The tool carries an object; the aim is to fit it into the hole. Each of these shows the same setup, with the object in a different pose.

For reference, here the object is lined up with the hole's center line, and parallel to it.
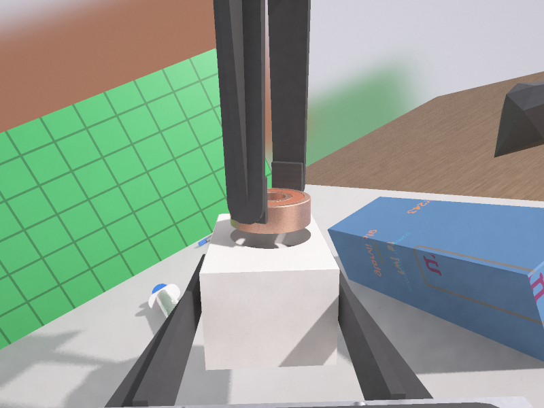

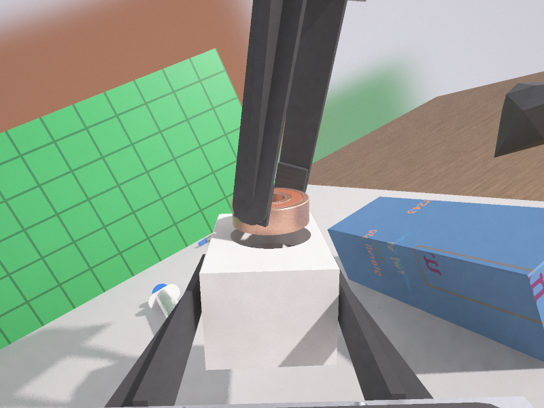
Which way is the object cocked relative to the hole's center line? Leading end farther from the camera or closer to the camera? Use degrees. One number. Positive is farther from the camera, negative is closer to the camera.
+3
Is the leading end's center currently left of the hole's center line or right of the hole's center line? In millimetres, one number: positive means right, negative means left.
+0.2
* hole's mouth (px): (270, 234)
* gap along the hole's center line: 3.7 mm

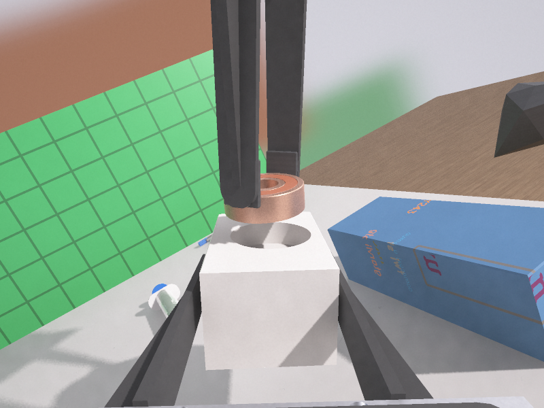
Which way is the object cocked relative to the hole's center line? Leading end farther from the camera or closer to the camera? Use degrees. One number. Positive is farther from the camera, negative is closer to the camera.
+5
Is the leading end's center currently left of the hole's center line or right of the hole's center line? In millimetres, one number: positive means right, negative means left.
-2.2
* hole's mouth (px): (270, 234)
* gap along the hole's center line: 10.9 mm

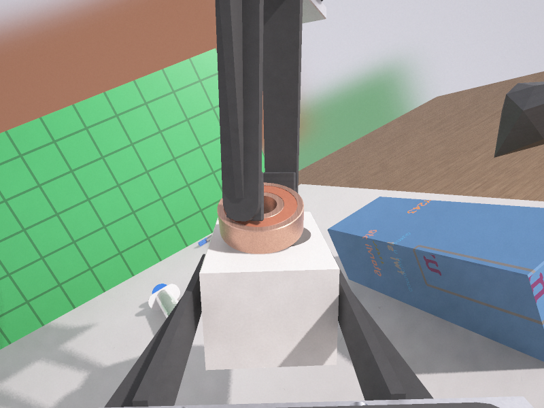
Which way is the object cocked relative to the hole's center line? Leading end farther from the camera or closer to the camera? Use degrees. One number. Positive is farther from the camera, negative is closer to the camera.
+20
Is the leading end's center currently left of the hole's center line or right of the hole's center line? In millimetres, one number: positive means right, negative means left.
-3.5
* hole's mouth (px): (270, 234)
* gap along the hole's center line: 5.6 mm

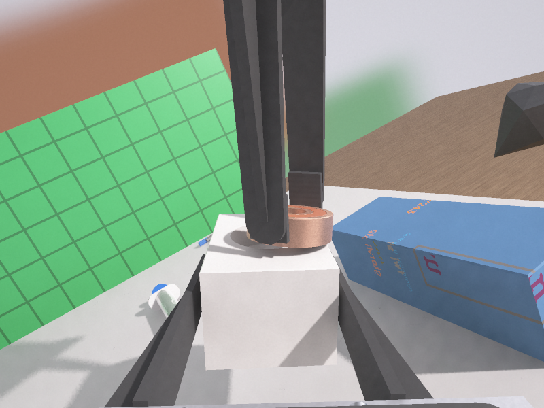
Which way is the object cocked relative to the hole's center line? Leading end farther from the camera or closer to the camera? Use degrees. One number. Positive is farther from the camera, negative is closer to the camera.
-6
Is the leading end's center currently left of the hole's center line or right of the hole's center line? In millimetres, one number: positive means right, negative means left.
+7.3
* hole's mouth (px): (270, 234)
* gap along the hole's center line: 2.2 mm

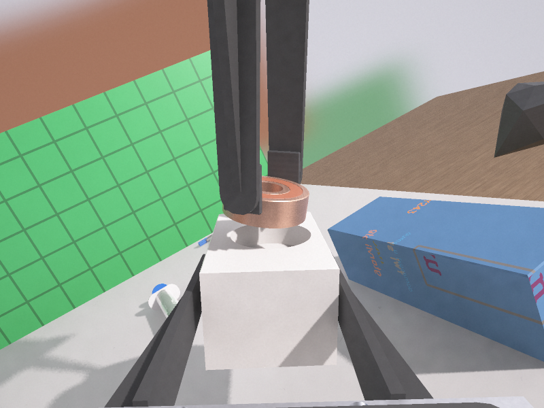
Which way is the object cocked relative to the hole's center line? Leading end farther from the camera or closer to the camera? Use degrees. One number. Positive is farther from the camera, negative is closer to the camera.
+5
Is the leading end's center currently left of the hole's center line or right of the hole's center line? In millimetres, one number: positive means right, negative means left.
-2.4
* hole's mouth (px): (270, 234)
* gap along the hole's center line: 11.1 mm

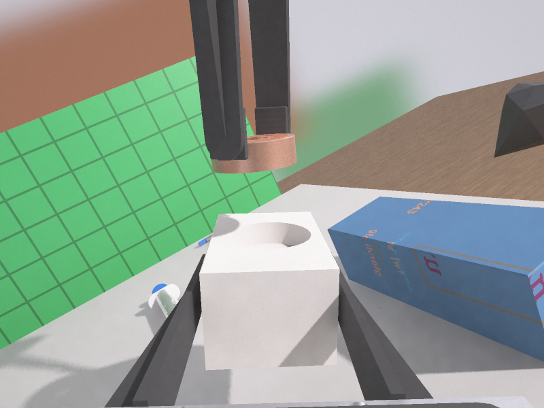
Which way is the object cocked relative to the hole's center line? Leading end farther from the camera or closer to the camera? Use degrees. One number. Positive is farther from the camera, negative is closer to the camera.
0
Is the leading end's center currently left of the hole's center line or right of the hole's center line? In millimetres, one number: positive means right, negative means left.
-5.8
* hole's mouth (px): (270, 234)
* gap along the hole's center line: 29.0 mm
